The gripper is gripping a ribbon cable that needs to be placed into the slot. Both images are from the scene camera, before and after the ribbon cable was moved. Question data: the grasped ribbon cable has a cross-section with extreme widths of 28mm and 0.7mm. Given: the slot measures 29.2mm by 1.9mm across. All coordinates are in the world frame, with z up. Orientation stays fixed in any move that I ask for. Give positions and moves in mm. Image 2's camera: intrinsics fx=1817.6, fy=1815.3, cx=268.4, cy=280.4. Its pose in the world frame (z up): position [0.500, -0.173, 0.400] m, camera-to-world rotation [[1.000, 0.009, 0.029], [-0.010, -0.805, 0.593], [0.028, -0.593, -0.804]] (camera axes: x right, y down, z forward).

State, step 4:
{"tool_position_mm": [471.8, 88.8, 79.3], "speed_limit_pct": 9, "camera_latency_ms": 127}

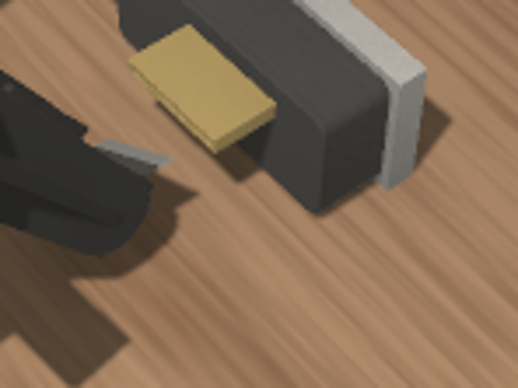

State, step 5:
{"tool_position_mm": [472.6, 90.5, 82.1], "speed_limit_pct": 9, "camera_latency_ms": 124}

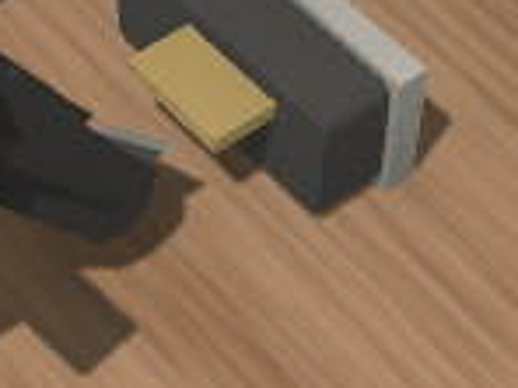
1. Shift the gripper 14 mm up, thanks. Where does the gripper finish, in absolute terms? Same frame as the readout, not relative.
[472.6, 90.5, 96.1]

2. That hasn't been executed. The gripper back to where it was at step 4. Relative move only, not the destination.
[-0.8, -1.7, -2.8]
